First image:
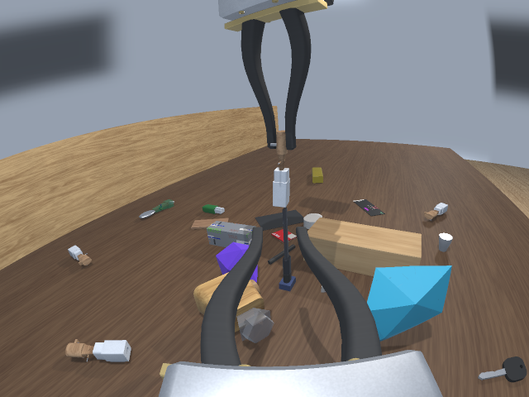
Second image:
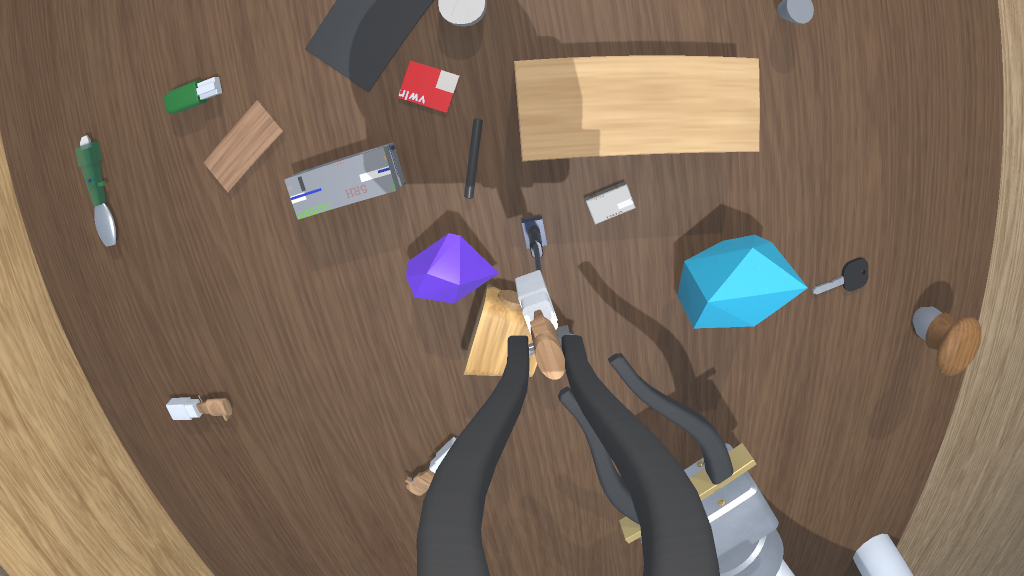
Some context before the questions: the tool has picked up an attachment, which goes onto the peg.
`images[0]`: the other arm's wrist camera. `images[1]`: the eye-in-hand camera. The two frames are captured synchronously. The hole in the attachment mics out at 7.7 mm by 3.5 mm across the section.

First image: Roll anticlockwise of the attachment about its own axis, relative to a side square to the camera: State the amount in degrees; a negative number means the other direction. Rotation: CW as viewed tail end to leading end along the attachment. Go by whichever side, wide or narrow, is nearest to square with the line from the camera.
-13
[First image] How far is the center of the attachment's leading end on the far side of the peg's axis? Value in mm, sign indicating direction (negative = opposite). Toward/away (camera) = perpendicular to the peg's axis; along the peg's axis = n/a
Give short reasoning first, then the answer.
The first image: leading end at (281, 203), peg at (284, 208)
The second image: leading end at (533, 289), peg at (541, 287)
Let g be the gap along the axis, d the offset away from the first image's camera, and s the offset to the right in the first image
s ≈ -3.0 mm
In the first image it looks 4.7 mm out along the axis: 0.92 g + 0.39 d = 4.7
In the second image it looks 0.7 mm out along the axis: 0.39 g - 0.82 d - 0.41 s = 0.7
Solving: g = 4.0 mm, d = 2.6 mm
So: +2.6
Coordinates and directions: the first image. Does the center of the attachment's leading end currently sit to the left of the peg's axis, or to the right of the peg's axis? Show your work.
Leading end at (281, 203), peg at (284, 208)
Gap along the axis ≈ 4.1 mm
Pushed straight on, it lands at (281, 207)
Its miss has a component of 3.1 px to the left
Scale that way ≈ 1.06 px/mm
Offset = 3.1 / 1.06 = 2.9 mm
So: left
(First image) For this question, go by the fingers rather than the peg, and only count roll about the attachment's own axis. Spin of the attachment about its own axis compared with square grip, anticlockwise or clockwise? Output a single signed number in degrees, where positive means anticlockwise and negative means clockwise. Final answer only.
+20
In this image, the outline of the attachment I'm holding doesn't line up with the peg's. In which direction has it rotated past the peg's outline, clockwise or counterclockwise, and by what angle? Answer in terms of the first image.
Counterclockwise, 8°.
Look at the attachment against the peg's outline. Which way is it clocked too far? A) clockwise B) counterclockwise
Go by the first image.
B
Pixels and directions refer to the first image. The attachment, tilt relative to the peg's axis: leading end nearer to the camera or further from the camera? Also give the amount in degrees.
0°
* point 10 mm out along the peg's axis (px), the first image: (284, 198)
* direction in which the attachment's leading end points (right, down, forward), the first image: [0.00, 0.94, 0.35]
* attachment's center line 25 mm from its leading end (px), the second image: (538, 311)
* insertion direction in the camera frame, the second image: [0.00, -0.37, 0.93]
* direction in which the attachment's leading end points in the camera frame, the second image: [-0.06, -0.33, 0.94]
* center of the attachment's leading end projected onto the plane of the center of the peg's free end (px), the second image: (532, 286)
